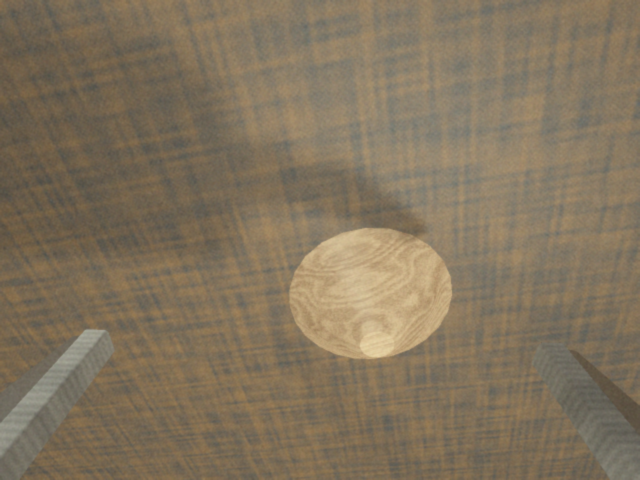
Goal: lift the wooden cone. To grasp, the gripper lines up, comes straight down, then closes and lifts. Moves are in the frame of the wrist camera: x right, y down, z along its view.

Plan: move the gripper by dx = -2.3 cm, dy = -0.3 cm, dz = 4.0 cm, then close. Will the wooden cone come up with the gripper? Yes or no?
No

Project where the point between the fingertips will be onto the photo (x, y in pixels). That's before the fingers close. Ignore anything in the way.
[259, 304]

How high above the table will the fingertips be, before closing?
1.6 cm

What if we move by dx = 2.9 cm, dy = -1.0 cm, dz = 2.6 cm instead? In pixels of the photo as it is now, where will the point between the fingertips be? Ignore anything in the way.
[409, 293]

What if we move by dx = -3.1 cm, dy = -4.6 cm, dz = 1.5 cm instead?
[218, 177]
